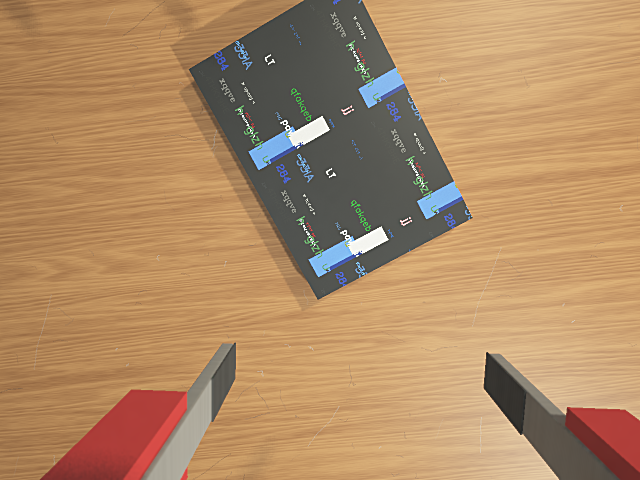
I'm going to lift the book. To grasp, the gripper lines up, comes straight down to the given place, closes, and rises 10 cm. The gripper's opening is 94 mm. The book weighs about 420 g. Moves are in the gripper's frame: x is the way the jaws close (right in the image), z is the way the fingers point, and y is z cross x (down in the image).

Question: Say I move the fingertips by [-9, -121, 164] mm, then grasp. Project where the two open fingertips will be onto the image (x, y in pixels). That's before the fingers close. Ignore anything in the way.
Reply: [275, 116] and [400, 119]

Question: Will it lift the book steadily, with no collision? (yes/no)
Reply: no
